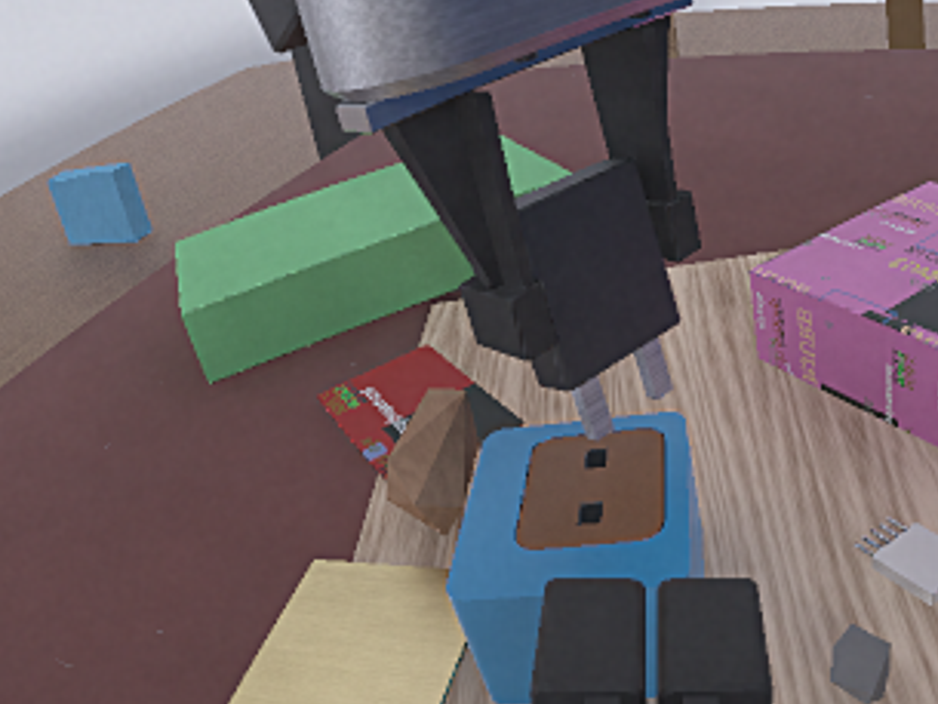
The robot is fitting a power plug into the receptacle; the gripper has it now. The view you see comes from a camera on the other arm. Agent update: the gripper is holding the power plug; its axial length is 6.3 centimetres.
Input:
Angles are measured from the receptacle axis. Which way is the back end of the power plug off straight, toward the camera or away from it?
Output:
Away from the camera, by 10°.
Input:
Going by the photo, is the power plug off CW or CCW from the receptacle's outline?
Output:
It's off 43° CW.
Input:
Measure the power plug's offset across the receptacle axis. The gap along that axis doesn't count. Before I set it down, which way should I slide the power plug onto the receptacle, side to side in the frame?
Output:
Left
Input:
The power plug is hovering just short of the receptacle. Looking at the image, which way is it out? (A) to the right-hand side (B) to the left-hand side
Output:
A
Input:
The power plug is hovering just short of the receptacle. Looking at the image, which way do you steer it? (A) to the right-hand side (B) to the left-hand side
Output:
B
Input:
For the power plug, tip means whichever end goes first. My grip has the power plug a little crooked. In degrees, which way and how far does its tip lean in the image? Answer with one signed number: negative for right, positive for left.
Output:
-6°
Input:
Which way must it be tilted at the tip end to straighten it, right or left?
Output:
left
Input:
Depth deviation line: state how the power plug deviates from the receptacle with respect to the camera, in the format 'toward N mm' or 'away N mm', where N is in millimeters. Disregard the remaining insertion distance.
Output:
away 13.3 mm
